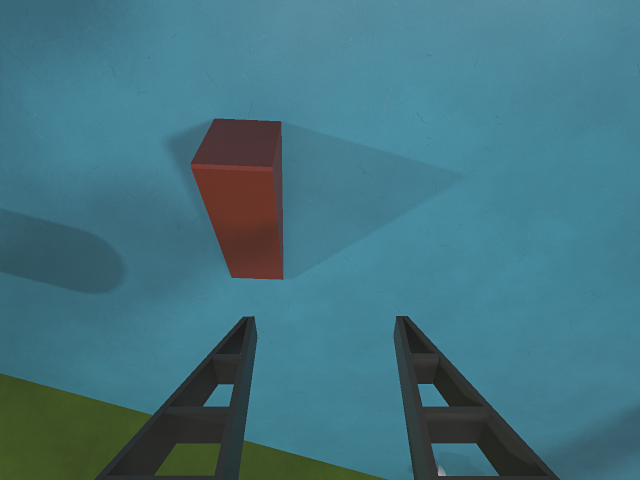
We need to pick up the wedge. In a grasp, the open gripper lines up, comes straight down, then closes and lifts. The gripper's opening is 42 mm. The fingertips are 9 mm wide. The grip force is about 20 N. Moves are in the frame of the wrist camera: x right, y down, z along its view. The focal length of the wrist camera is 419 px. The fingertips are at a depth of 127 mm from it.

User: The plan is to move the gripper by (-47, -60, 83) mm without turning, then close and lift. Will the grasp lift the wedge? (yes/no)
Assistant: no

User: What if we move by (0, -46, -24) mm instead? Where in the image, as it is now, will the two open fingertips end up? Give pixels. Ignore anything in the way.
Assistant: (241, 160) and (412, 158)

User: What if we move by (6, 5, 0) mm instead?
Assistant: (275, 343) and (414, 343)
